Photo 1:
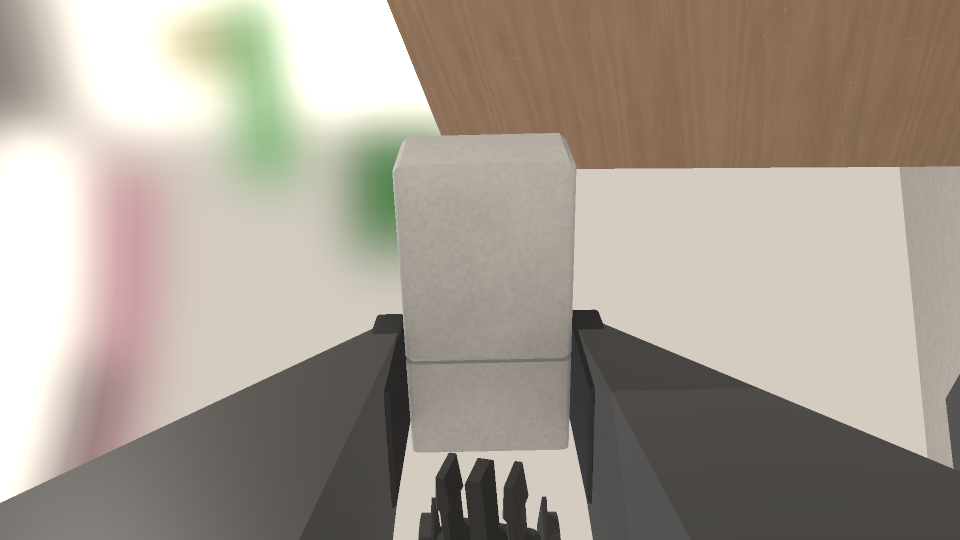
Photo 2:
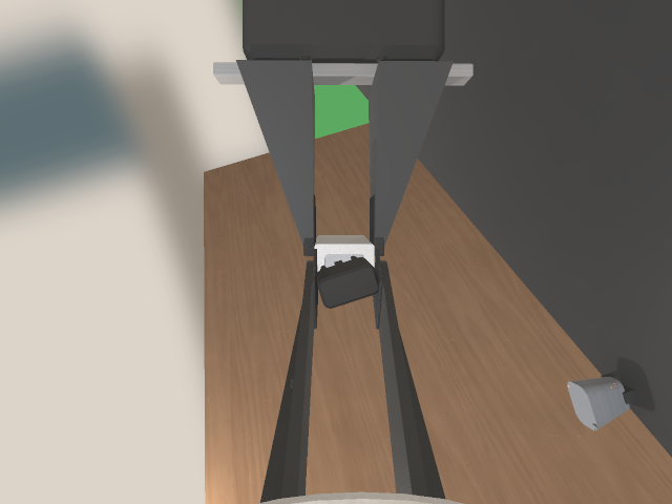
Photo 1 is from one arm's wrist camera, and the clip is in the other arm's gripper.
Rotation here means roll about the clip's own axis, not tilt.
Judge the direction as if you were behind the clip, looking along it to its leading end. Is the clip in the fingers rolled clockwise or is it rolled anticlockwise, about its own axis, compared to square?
anticlockwise
